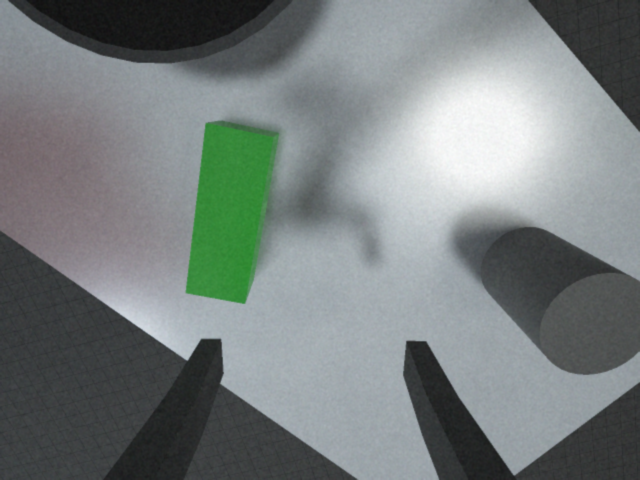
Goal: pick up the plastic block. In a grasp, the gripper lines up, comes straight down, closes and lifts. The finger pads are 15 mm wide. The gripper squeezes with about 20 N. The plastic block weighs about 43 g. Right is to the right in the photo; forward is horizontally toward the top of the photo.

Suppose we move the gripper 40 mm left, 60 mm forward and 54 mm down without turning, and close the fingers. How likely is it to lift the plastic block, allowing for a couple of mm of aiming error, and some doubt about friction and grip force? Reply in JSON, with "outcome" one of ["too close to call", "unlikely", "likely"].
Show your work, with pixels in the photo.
Open fingertips: [149, 171] and [299, 174]
Their height above the table: 2 mm
Way in: clear.
The fingers overlap it by 23 mm from their tips.
Width at the pads: 26 mm
Once gripped, the pads press on it head-on.
Weight: about 43 g
Center of mass: [232, 212], 15 mm horizontally from the middle of where it's gripped
The pads can hold that.
Answer: {"outcome": "likely"}

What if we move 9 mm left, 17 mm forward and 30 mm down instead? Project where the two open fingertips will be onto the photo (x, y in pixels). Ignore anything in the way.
[215, 281] and [372, 283]

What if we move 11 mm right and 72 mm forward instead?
[242, 157] and [455, 161]

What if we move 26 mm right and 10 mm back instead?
[295, 378] and [472, 380]

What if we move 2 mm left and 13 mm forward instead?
[213, 325] and [399, 327]

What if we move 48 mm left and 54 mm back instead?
[113, 471] and [277, 472]

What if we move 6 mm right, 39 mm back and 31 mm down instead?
[256, 389] and [398, 390]

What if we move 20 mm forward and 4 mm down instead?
[220, 304] and [405, 306]
